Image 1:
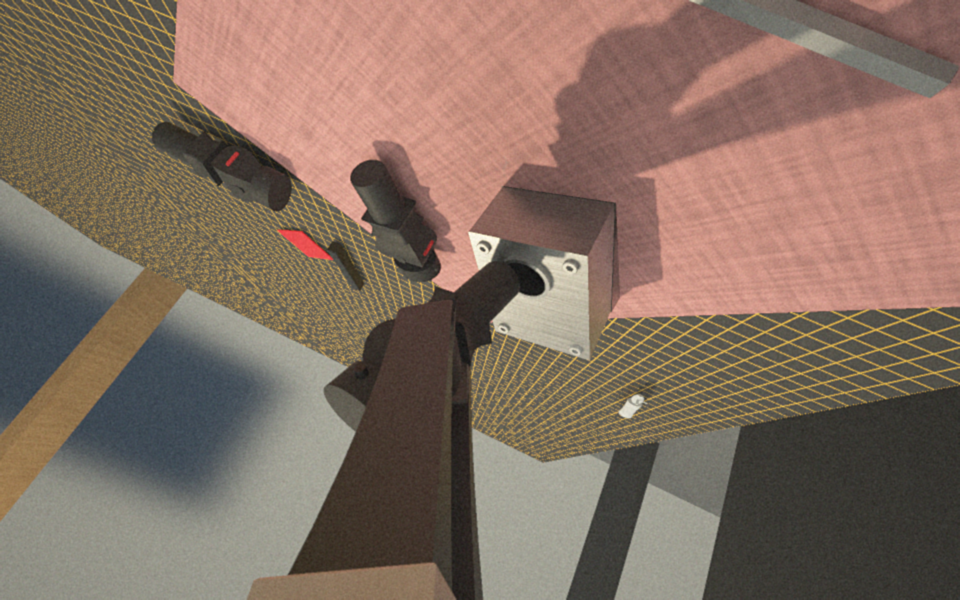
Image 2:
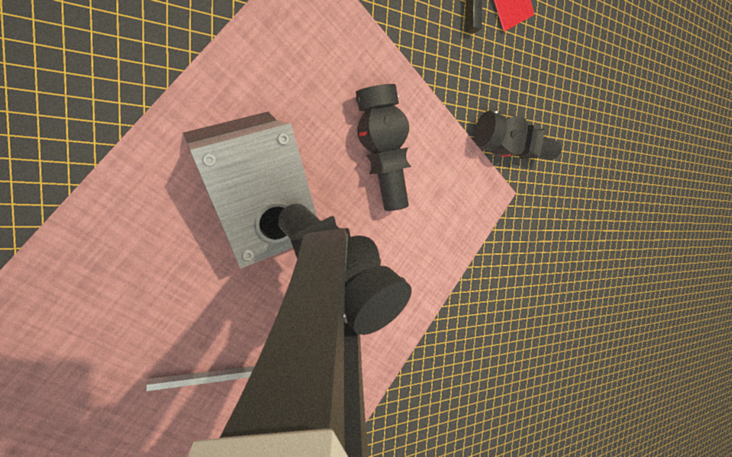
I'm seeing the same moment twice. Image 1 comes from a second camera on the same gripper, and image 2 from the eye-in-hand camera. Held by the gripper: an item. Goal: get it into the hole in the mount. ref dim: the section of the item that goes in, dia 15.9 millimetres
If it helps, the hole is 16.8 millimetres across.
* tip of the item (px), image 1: [502, 279]
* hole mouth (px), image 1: [523, 280]
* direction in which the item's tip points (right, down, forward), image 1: [0.58, -0.53, 0.62]
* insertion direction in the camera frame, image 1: [0.47, -0.72, 0.52]
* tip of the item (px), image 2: [293, 217]
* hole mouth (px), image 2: [276, 223]
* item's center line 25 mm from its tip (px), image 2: [318, 242]
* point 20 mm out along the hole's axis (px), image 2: [288, 236]
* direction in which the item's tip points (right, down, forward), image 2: [-0.58, -0.45, 0.68]
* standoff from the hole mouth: 2 mm
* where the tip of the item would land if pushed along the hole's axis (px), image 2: [292, 216]
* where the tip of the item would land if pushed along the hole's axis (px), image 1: [504, 275]
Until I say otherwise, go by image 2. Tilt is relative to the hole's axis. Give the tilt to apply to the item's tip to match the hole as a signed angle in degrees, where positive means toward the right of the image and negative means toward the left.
+8°
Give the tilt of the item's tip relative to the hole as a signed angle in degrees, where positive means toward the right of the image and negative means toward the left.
-8°
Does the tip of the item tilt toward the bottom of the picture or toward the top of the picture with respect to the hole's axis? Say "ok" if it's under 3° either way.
up
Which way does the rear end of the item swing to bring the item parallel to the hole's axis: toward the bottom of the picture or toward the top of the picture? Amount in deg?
11° up
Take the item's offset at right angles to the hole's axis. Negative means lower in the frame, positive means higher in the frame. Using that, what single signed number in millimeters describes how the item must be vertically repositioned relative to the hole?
-2 mm
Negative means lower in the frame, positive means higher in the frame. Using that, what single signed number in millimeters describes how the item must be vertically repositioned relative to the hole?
-2 mm
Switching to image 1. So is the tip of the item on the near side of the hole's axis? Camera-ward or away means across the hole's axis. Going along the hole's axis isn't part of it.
no
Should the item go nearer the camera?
Yes
